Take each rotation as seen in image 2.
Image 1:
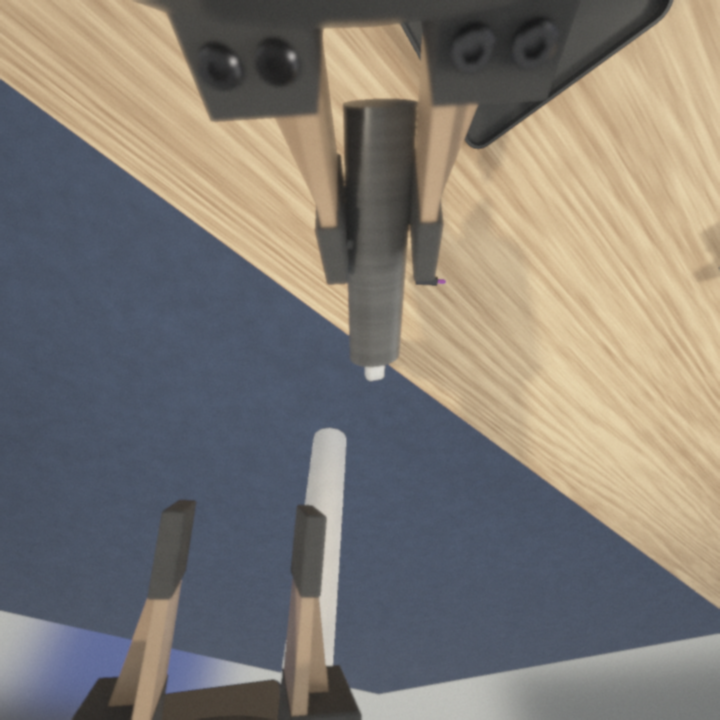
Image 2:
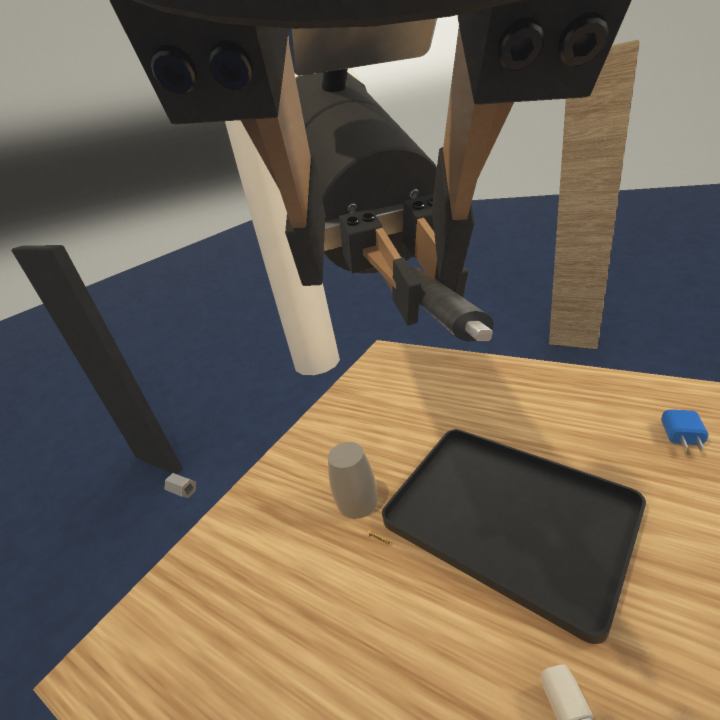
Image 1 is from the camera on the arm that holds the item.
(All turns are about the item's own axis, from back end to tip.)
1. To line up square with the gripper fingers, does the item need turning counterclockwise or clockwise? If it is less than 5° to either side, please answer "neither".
Counterclockwise
